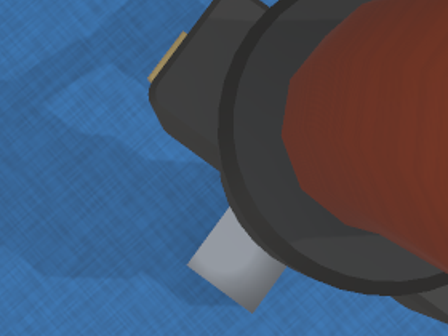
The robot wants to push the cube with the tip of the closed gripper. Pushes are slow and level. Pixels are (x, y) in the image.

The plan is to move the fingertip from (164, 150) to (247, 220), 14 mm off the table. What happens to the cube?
It slides, and turns clockwise by about 30° (seen from above).
